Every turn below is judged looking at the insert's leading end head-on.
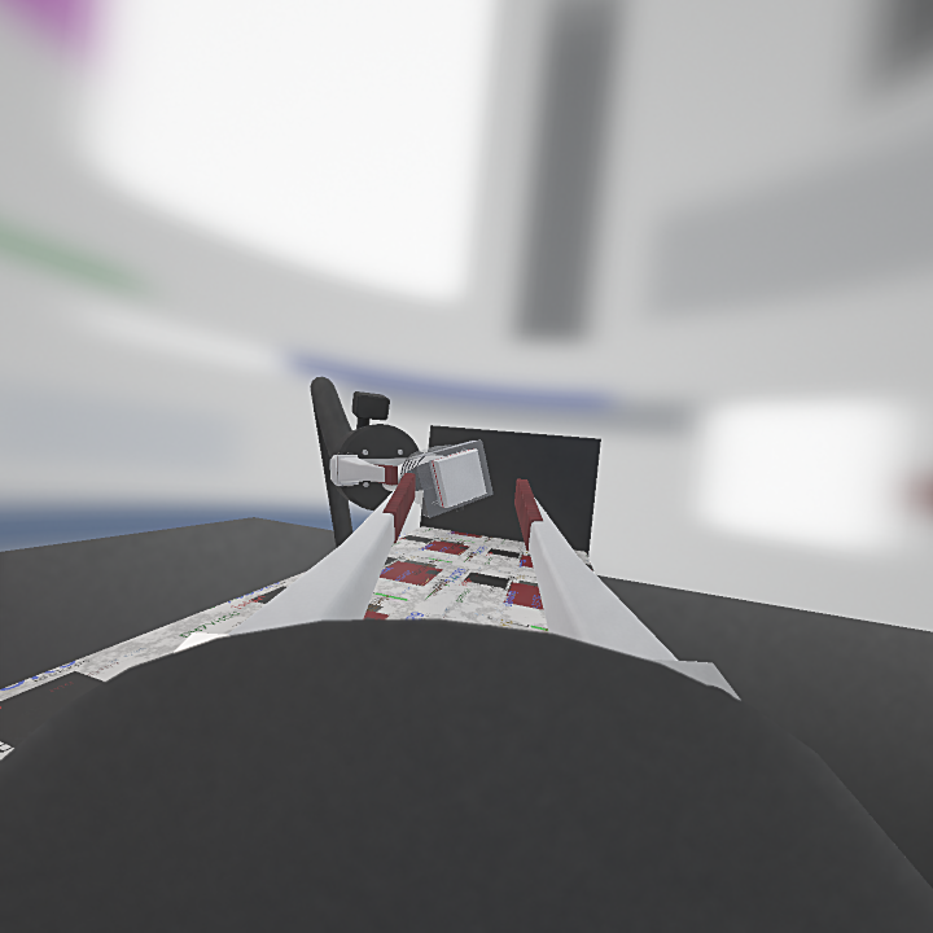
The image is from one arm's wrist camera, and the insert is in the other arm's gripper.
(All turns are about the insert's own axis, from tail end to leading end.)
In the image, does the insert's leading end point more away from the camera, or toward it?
Toward

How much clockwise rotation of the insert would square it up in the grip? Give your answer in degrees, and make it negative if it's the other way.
13.3

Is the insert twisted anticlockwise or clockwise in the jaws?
Anticlockwise
